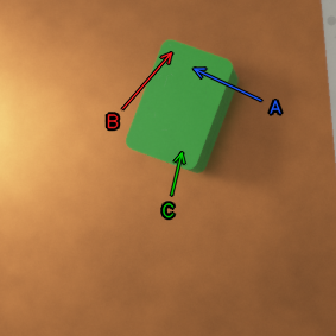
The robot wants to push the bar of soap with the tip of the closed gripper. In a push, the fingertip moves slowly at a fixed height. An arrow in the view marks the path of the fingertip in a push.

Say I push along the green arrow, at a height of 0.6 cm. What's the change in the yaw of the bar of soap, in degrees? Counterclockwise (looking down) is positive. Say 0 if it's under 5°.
0
